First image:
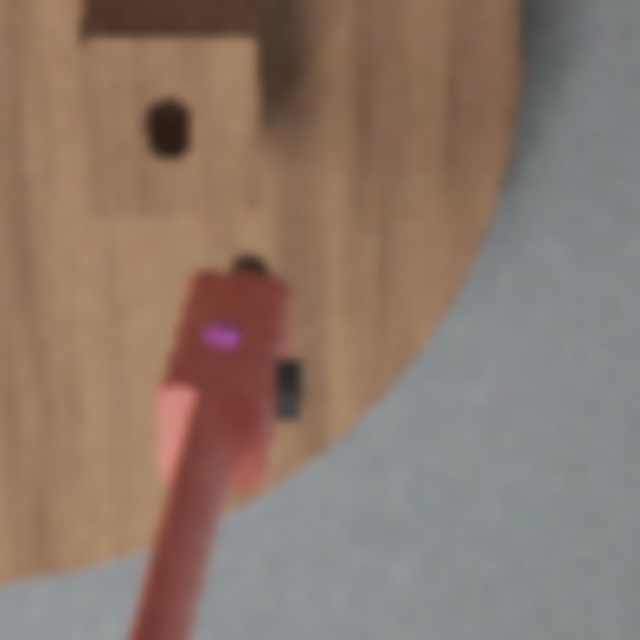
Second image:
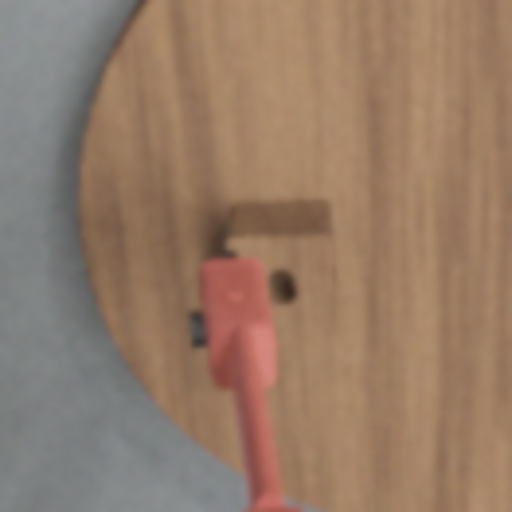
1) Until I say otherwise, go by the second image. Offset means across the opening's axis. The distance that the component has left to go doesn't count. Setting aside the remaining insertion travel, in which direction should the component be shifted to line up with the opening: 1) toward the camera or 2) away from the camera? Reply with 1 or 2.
2
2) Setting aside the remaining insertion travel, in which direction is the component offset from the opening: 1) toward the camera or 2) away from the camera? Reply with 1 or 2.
1
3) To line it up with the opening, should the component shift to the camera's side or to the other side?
the other side
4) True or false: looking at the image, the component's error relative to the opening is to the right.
False
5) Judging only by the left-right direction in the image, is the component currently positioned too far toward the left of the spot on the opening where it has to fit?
Yes
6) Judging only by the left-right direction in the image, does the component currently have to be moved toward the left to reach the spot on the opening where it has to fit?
No
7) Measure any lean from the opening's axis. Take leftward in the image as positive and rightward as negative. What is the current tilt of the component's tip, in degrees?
8°
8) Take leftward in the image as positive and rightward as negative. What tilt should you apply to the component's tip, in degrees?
-8°
